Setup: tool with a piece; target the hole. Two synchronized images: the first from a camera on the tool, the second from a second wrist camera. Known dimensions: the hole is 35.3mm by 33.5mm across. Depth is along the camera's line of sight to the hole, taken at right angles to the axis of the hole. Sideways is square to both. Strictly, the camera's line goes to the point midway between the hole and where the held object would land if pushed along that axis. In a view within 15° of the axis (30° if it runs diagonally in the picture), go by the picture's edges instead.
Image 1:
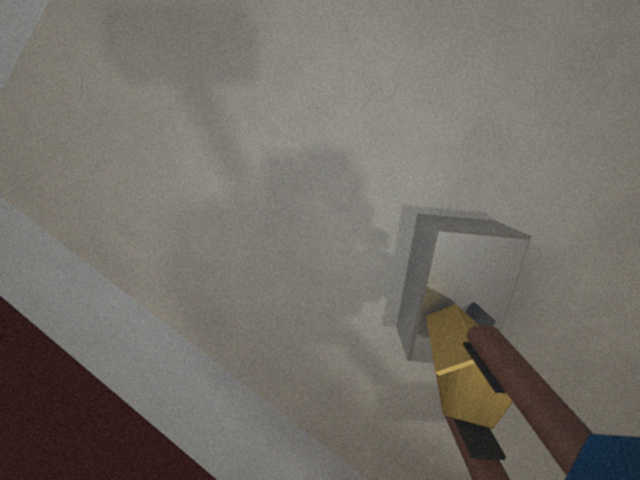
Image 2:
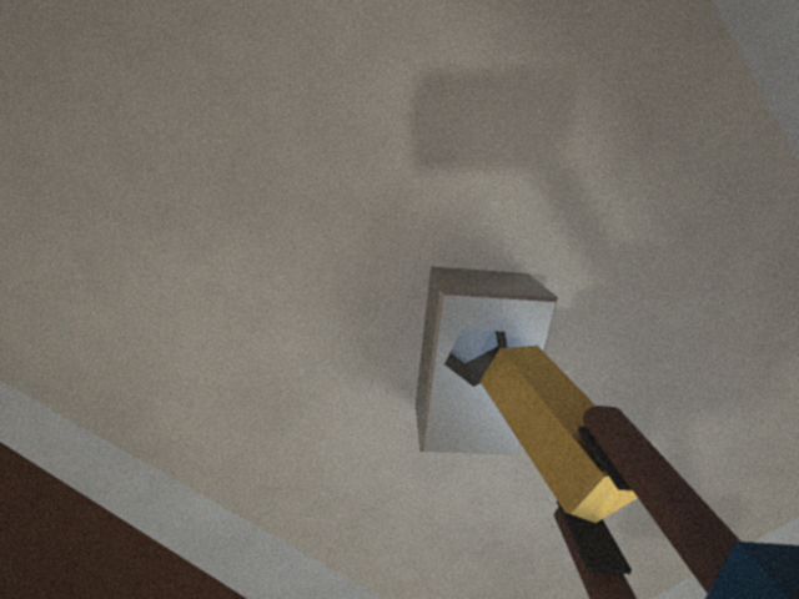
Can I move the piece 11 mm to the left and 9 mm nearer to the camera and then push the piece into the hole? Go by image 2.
No. Swing the piece's back end 7.2° to the left and 14.6° nearer to the camera, pivoting on its tip. Then make that move, and slide it straight in.
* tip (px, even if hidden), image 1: (450, 328)
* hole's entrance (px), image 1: (467, 326)
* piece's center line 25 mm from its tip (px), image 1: (457, 346)
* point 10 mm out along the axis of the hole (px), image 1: (474, 335)
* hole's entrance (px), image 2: (479, 356)
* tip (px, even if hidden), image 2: (510, 368)
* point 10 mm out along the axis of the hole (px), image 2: (483, 366)
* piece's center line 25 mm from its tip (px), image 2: (539, 404)
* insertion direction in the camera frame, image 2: [-0.04, -0.36, 0.93]
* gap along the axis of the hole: 7 mm
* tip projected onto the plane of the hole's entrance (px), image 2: (506, 360)
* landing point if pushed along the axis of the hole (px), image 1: (446, 322)
